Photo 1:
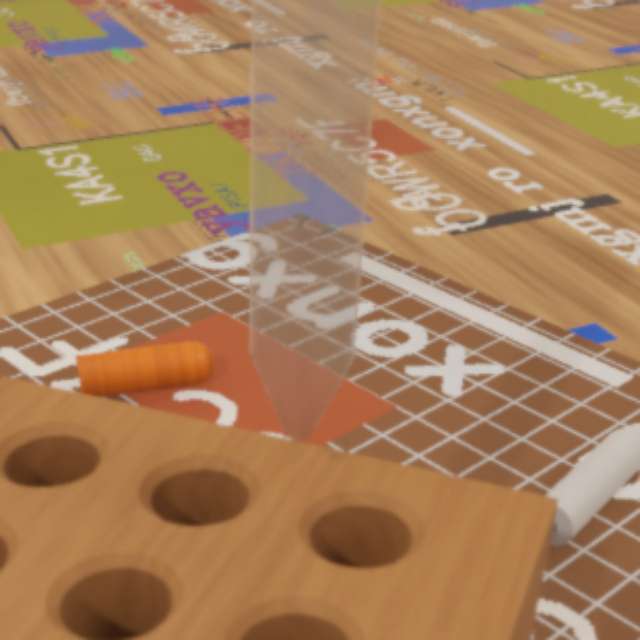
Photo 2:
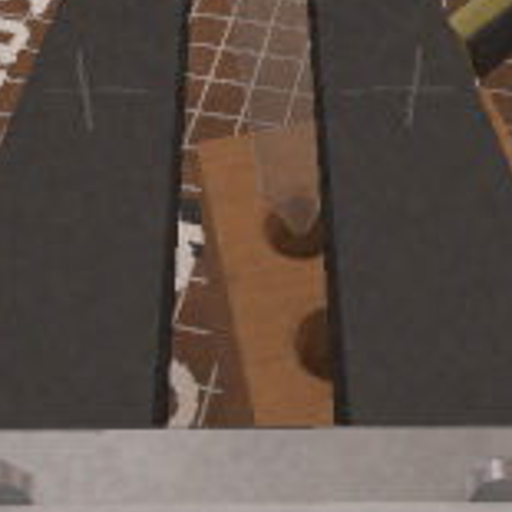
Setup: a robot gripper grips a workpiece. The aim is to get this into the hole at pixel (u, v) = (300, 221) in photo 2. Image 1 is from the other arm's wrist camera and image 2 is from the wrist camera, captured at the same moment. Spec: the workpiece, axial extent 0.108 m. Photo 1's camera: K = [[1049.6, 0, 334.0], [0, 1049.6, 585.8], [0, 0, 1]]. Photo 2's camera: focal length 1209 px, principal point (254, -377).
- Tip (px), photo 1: (298, 435)
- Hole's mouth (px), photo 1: (361, 527)
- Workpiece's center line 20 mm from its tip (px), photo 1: (304, 277)
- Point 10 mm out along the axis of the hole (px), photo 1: (363, 462)
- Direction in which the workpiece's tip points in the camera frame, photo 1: [-0.06, 0.79, 0.61]
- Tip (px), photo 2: (301, 226)
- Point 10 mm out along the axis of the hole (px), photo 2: (300, 181)
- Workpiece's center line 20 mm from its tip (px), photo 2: (289, 139)
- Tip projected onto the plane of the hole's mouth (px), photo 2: (302, 269)
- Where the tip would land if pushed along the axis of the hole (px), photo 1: (299, 502)

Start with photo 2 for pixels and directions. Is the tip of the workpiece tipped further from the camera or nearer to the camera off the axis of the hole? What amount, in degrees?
0 degrees

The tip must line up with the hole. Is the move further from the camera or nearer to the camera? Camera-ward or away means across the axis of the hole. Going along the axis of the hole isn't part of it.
Further

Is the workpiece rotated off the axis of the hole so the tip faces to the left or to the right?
Right

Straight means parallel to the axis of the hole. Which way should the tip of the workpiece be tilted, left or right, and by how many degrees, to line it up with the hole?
Left, 4 degrees

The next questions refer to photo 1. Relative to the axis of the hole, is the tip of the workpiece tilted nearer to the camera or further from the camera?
Nearer

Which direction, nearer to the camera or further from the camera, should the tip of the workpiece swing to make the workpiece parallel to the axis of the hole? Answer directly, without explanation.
Further
